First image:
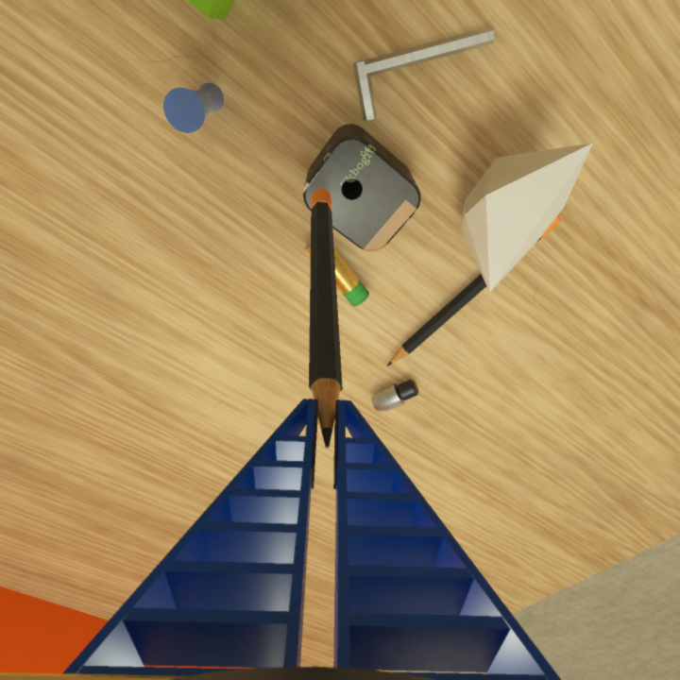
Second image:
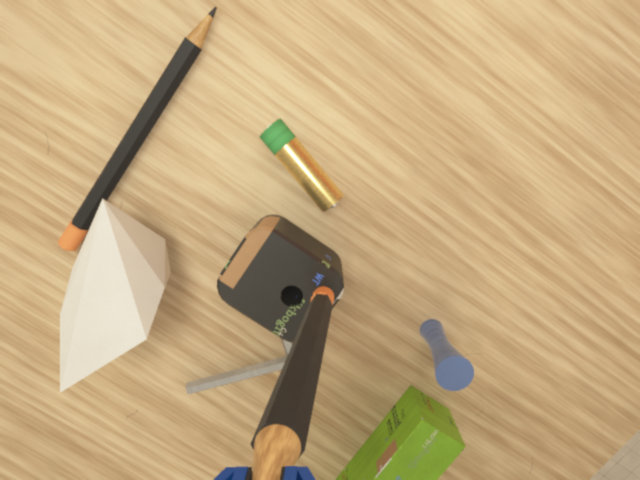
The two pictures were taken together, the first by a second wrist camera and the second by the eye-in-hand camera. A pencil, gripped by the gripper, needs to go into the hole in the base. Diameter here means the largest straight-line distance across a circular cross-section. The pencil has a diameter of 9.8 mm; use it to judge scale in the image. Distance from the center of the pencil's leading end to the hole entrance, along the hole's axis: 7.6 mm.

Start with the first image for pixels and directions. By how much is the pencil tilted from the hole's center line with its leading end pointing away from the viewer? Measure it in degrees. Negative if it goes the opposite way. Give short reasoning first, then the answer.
Leading end at (321, 197)
50 mm back along its center line: (322, 249)
If it were straight, that would be at (316, 234)
The difference has a component of 15.7 px away from the viewer
At about 2.32 px/mm, that's 15.7 / 2.32 = 6.8 mm
Its back end leans asin(6.8 / 50) = 8° that way, so its leading end points toward the viewer
Answer: -8
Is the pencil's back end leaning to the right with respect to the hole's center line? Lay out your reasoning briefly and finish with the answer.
Leading end at (321, 197)
50 mm back along its center line: (322, 249)
If it were straight, that would be at (316, 234)
The difference has a component of 5.8 px to the right
At about 2.45 px/mm, that's 5.8 / 2.45 = 2.4 mm
Its back end leans asin(2.4 / 50) = 3° that way, so its leading end points to the left
Answer: yes
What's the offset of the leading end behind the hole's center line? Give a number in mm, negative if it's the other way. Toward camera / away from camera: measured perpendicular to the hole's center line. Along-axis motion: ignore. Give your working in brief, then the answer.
The first image: leading end at (321, 197), hole at (351, 189)
The second image: leading end at (323, 296), hole at (291, 296)
Let g be the gap along the axis, d the offset away from the first image's camera, and s the offset to the right in the first image
s ≈ -15.3 mm
In the first image it looks 2.4 mm out along the axis: 0.27 g + 0.96 d + 0.11 s = 2.4
In the second image it looks -3.1 mm out along the axis: 0.35 g - 0.9 d + 0.25 s = -3.1
Solving: g = 7.5 mm, d = 2.1 mm
Answer: 2.1
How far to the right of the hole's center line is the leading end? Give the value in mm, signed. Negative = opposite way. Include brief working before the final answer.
Leading end at (321, 197), hole at (351, 189)
Gap along the axis ≈ 7.6 mm
Pushed straight in, it lands at (321, 192)
Its miss has a component of 30.2 px to the left
Scale that way ≈ 1.97 px/mm
Offset = 30.2 / 1.97 = 15.3 mm
Answer: -15.3
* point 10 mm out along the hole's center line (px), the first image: (352, 195)
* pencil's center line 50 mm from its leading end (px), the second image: (314, 327)
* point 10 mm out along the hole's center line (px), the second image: (289, 303)
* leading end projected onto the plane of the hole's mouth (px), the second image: (323, 291)
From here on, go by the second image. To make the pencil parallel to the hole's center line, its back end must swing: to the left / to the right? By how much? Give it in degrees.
right, 4 degrees
